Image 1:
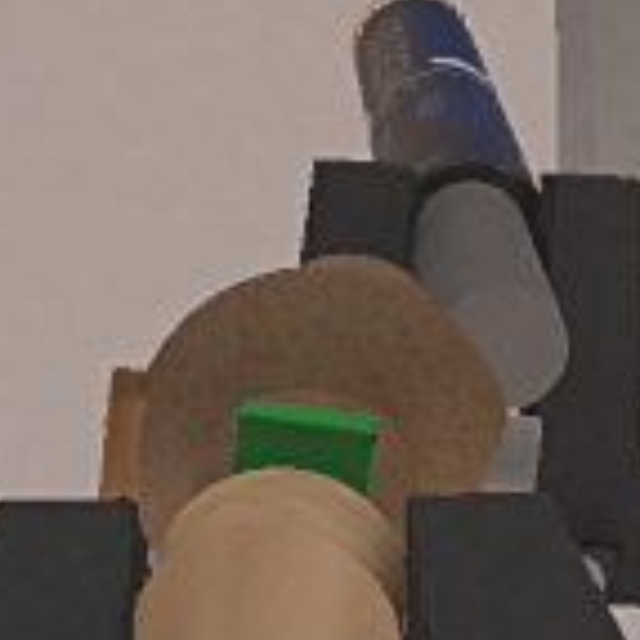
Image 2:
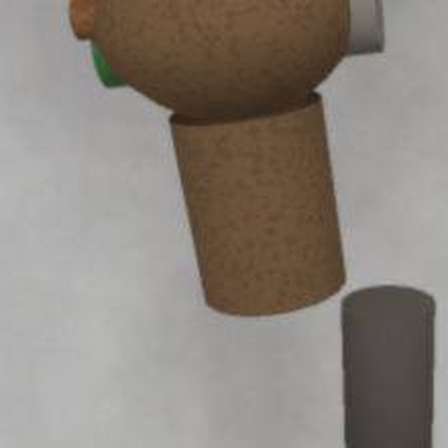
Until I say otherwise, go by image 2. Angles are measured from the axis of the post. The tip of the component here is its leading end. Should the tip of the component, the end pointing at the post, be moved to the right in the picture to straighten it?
No

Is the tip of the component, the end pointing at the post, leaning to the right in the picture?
Yes

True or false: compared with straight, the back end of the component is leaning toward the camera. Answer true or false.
false

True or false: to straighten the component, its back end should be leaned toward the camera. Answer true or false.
true

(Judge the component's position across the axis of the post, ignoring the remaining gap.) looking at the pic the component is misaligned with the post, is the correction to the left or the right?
to the right

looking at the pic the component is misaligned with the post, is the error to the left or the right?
to the left

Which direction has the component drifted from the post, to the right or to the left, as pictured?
It has drifted to the left.
